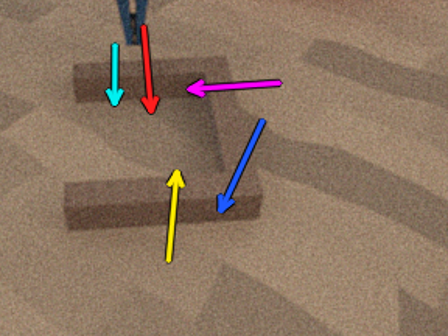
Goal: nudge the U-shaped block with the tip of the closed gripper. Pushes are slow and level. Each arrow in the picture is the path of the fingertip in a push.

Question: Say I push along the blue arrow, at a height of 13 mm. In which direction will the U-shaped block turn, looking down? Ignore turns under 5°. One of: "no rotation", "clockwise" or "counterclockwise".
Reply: clockwise

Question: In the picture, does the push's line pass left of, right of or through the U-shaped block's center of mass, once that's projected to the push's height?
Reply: Right of it

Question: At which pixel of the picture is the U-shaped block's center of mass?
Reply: (177, 132)

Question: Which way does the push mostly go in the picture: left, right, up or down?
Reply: down

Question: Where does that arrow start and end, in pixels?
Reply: From (262, 121) to (221, 210)
